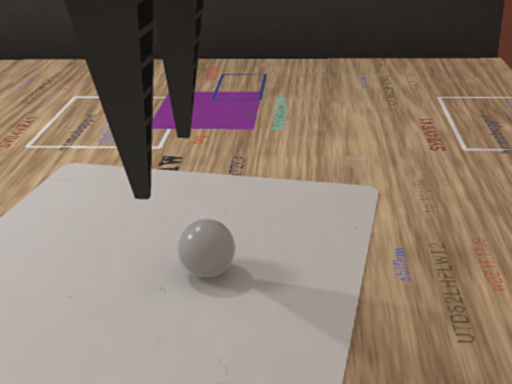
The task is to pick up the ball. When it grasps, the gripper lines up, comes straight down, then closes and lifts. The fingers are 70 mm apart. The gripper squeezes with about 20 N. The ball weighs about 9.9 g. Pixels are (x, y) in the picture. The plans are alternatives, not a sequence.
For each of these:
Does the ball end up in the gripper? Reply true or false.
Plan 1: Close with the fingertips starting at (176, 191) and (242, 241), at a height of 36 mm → false
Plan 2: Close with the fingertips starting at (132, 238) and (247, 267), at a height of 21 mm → false
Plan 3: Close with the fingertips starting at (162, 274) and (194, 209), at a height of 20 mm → false
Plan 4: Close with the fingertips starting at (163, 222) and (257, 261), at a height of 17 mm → true
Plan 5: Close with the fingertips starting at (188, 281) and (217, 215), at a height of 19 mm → true
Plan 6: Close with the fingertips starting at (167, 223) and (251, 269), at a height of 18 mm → true
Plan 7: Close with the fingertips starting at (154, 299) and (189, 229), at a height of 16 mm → false
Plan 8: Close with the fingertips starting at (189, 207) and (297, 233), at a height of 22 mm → false
